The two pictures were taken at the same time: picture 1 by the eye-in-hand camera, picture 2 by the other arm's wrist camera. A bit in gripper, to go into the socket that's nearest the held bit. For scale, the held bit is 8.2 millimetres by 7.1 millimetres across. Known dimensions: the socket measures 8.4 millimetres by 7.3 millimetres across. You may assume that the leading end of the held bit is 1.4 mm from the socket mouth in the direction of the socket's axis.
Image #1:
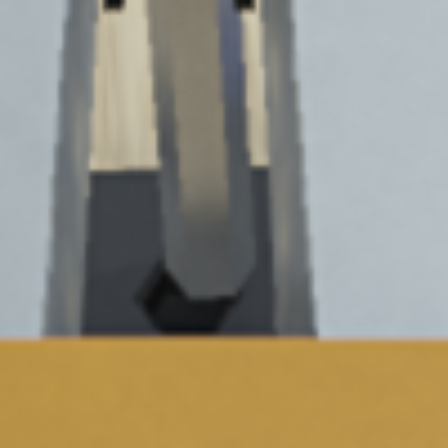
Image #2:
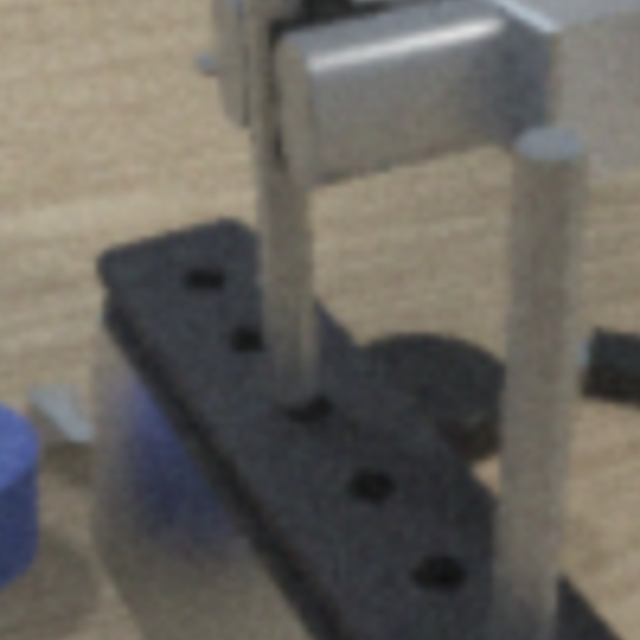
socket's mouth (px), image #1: (187, 296)
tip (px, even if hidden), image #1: (211, 269)
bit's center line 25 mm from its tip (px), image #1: (197, 61)
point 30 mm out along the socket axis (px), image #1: (179, 46)
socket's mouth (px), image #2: (308, 405)
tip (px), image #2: (292, 394)
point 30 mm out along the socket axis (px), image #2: (301, 241)
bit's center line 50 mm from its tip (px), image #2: (278, 112)
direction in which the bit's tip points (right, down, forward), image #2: [0.13, 0.85, 0.51]
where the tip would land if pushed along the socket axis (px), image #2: (292, 401)
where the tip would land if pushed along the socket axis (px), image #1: (211, 280)
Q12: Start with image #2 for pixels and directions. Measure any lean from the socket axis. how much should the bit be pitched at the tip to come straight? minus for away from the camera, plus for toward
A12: +2°
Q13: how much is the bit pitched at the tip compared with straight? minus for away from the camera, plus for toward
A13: -2°
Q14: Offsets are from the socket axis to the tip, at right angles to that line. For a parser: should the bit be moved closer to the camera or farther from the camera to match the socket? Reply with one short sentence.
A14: It should be moved closer to the camera.
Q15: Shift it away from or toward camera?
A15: Toward
